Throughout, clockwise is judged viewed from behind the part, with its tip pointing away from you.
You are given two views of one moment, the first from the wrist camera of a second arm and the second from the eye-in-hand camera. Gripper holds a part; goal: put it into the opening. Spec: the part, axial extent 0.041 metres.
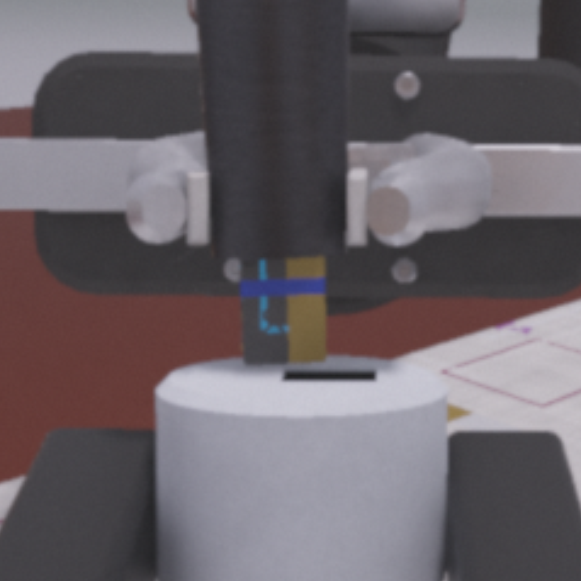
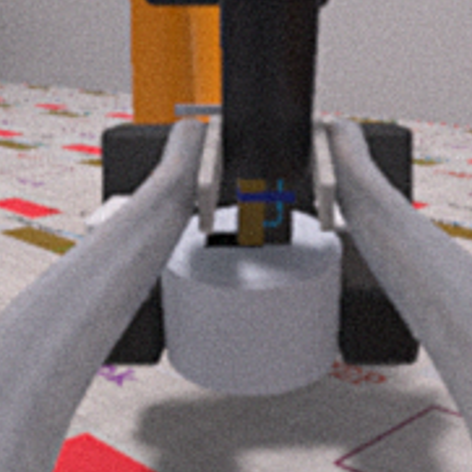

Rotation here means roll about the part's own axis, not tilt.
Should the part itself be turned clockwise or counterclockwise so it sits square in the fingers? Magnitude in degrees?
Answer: Clockwise, 6.9°
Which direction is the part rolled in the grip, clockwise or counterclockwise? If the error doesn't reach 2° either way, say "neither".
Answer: Counterclockwise
